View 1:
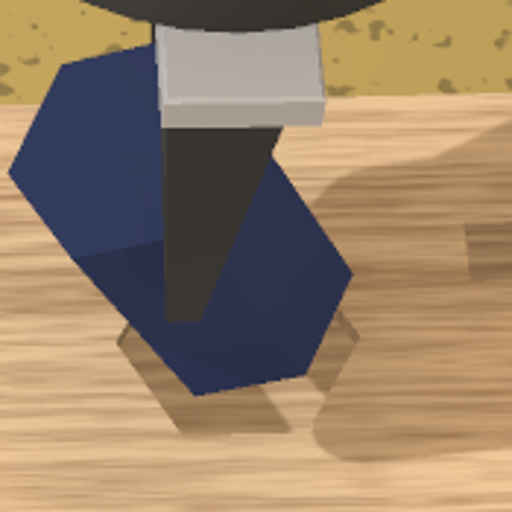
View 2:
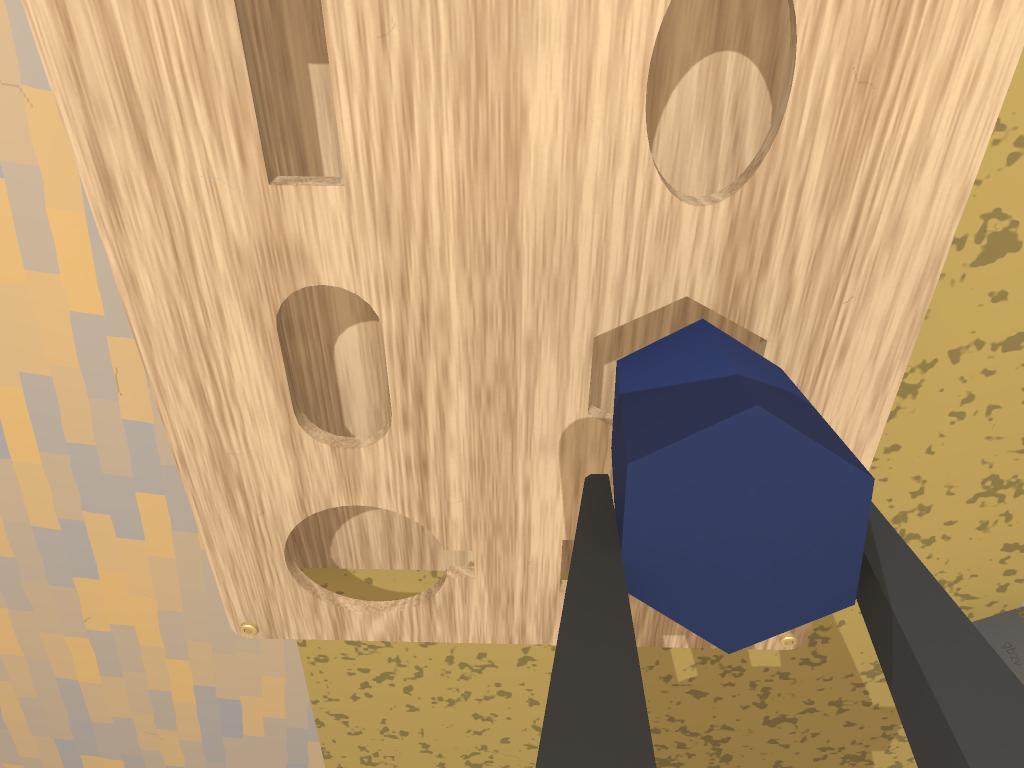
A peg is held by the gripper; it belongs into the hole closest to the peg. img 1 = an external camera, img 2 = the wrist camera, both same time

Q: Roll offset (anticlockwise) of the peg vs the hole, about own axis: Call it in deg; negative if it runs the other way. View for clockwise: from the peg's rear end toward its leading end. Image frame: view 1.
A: 0
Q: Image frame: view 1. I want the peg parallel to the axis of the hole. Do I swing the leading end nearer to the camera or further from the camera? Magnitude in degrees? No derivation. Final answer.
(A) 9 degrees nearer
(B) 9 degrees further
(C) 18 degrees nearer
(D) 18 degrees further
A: A
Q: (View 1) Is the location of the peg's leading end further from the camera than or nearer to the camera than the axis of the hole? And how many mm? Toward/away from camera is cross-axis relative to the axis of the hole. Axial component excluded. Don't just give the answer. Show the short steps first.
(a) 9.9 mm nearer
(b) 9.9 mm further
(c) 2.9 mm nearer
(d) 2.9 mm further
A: View 1: leading end at [242, 295], hole at [238, 339]
View 2: leading end at [694, 409], hole at [674, 378]
Let g be the gap along the axis, d the offset away from view 1's camera, and s the offset to the right in view 1
s ≈ -0.2 mm
In view 1 it looks 7.4 mm out along the axis: 0.48 g + 0.88 d = 7.4
In view 2 it looks 2.7 mm across the axis (right is positive): 0.89 d - 0.45 s = 2.7
Solving: g = 10.0 mm, d = 2.9 mm
=> d
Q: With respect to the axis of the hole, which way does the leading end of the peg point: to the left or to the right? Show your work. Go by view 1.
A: Leading end at [242, 295]
50 mm back along its center line: [144, 170]
If it were straight, that would be at [264, 133]
The difference has a component of 114.5 px to the left
At about 6.59 px/mm, that's 114.5 / 6.59 = 17.4 mm
Its rear end leans asin(17.4 / 50) = 20° that way, so its leading end points to the right
=> Right
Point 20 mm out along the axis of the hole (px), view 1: [246, 281]
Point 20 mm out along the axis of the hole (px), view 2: [687, 439]
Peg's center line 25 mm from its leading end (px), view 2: [710, 451]
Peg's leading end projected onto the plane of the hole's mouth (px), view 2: [687, 380]
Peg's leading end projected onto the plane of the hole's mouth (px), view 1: [238, 324]
